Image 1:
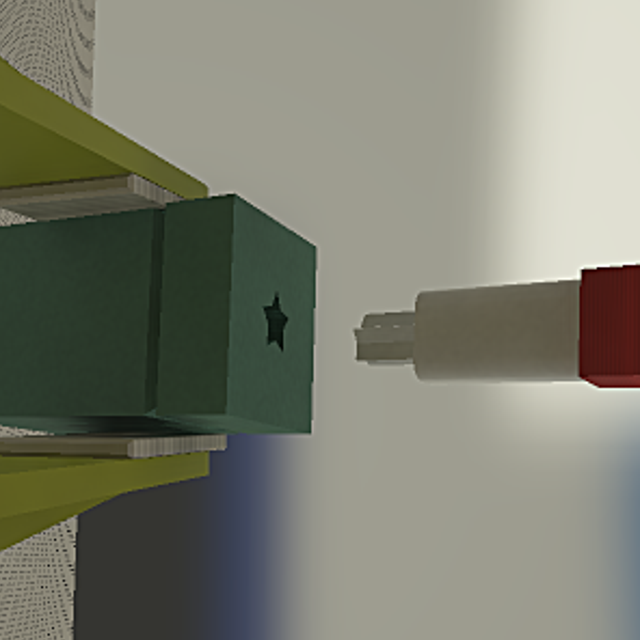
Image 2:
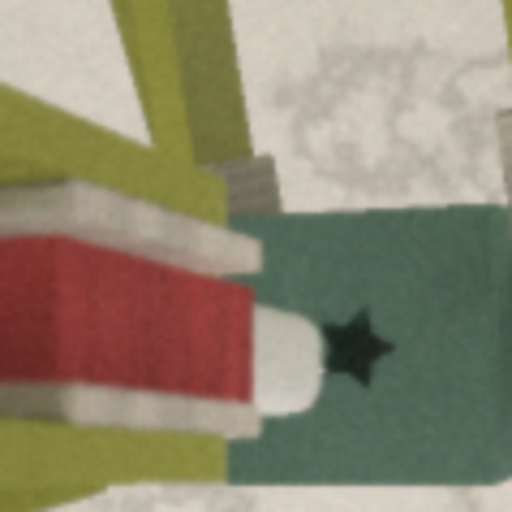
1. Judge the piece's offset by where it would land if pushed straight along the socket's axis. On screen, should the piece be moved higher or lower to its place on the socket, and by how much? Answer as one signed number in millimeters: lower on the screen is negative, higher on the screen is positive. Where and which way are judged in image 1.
+2.2 mm
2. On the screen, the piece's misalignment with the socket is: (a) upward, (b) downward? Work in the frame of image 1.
(b) downward
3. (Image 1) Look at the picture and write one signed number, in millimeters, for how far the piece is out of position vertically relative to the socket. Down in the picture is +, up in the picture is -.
+2.2 mm
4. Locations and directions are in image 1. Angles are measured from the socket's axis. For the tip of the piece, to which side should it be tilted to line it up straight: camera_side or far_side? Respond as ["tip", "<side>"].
["tip", "camera_side"]
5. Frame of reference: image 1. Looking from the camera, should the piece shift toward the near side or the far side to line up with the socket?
Near side
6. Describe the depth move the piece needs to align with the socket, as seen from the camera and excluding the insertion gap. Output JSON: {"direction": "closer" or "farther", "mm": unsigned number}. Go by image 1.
{"direction": "closer", "mm": 0.9}
